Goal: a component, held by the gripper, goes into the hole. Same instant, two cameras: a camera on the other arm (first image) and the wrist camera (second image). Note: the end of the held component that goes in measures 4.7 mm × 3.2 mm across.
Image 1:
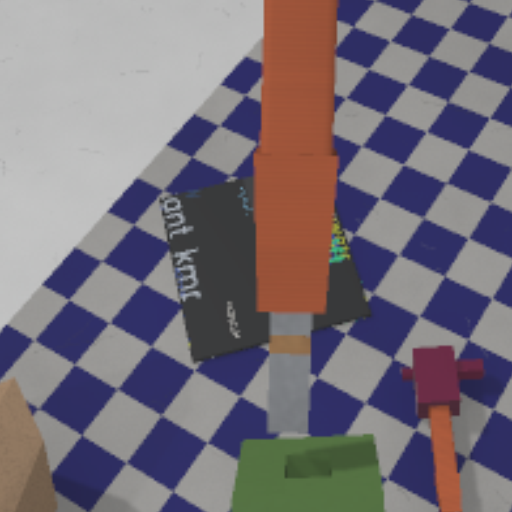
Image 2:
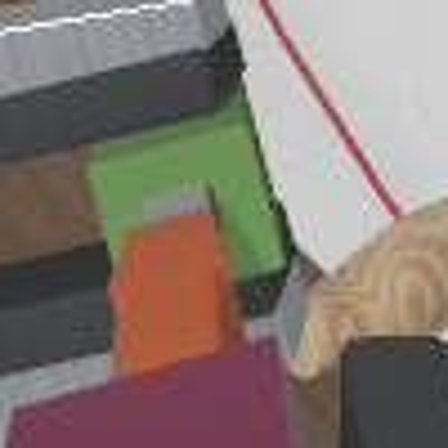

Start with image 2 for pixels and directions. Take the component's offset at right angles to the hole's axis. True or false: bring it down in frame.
True

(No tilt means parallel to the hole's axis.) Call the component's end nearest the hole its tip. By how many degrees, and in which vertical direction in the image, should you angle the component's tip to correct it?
4° down
